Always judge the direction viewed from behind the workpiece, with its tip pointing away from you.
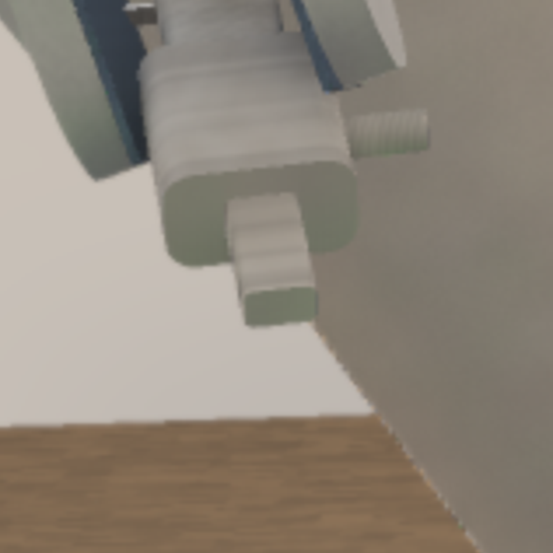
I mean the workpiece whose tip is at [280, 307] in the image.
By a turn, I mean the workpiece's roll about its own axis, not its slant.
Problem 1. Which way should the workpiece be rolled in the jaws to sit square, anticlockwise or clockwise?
Clockwise

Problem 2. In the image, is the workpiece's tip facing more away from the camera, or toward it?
Toward
